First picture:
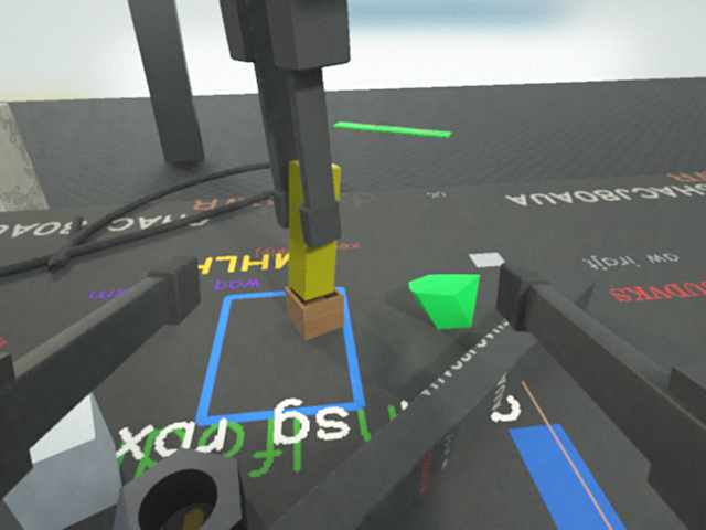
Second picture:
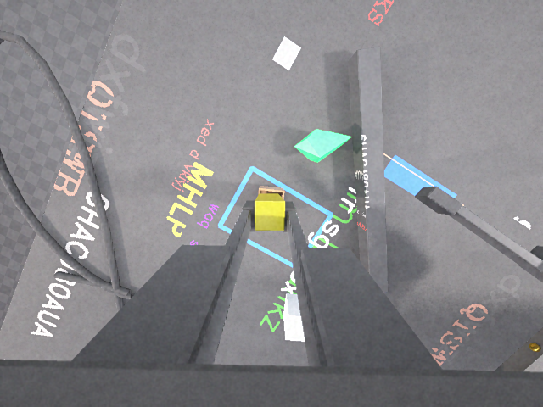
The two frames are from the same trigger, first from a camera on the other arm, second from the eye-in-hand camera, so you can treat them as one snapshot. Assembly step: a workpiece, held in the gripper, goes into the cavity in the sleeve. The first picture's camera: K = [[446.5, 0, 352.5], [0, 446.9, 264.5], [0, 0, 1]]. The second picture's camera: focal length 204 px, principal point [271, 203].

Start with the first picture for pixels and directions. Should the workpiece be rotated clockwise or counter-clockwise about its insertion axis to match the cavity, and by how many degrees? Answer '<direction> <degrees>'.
clockwise 5.3
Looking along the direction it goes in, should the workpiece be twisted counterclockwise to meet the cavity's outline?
No.
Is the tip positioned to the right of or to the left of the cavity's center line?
Left
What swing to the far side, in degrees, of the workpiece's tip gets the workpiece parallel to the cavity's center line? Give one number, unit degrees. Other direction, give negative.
1.6
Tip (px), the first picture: [310, 288]
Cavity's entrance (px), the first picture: [313, 291]
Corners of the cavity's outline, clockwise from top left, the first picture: [288, 288], [322, 277], [339, 295], [304, 306]
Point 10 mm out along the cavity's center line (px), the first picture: [312, 273]
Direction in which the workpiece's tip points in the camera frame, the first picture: [-0.07, 0.88, 0.47]
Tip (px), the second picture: [268, 203]
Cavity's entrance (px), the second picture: [270, 202]
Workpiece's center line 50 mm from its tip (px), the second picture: [269, 213]
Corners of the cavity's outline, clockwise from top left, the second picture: [260, 190], [282, 192], [279, 213], [258, 211]
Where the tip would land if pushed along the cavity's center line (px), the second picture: [268, 202]
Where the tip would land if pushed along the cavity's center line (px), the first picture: [311, 290]
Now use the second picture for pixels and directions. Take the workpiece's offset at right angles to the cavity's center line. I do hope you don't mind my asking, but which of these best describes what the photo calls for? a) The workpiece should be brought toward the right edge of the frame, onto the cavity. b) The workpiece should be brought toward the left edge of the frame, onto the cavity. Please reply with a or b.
a
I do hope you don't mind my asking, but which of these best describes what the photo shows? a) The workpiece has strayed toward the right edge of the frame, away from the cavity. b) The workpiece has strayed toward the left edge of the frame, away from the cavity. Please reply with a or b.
b
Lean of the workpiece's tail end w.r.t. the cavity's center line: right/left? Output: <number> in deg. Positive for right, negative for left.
1.2
